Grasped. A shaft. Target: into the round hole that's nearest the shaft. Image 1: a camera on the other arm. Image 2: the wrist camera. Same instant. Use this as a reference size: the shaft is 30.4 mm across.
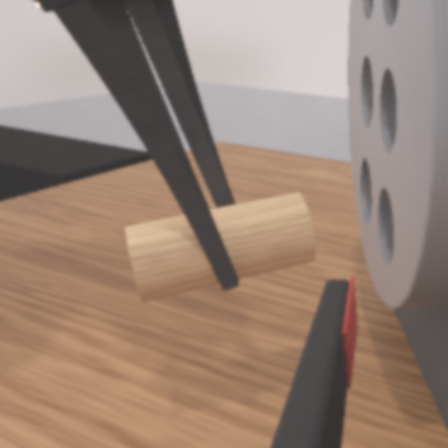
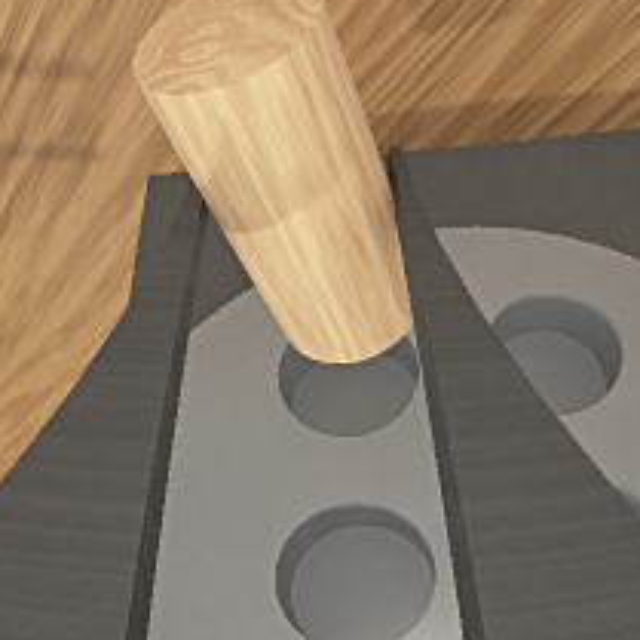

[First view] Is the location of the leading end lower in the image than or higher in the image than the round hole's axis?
higher

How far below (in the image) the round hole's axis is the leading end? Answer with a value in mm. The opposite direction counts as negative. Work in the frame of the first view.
-2

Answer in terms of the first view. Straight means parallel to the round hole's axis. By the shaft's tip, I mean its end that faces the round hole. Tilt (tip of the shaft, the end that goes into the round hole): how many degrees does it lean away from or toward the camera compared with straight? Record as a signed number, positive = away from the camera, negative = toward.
8°

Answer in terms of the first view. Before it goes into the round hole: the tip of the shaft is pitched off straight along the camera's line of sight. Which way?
Away from the lens

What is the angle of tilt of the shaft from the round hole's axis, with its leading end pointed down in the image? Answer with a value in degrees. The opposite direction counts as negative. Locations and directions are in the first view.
-9

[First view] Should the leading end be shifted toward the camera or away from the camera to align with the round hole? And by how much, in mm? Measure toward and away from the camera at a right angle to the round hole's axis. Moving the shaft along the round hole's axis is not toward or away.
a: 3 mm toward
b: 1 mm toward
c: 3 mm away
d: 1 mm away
a

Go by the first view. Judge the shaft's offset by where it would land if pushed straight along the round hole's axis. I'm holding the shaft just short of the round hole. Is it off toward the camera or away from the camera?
It's off away from the camera.

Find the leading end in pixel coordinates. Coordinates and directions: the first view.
(305, 227)

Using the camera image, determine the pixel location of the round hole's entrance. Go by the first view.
(385, 226)

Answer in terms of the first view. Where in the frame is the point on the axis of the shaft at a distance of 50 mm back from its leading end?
(184, 253)

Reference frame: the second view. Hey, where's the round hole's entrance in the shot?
(348, 371)

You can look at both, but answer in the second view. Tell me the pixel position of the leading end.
(351, 300)

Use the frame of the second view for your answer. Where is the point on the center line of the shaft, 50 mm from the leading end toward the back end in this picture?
(267, 120)

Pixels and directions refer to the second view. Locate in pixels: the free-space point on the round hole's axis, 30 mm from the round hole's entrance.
(335, 310)

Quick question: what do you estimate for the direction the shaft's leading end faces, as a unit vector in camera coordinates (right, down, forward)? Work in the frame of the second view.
[0.31, 0.73, 0.61]

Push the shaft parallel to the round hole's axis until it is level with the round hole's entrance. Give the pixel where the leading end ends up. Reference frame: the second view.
(363, 371)

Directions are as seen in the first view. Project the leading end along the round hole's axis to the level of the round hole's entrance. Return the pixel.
(383, 222)
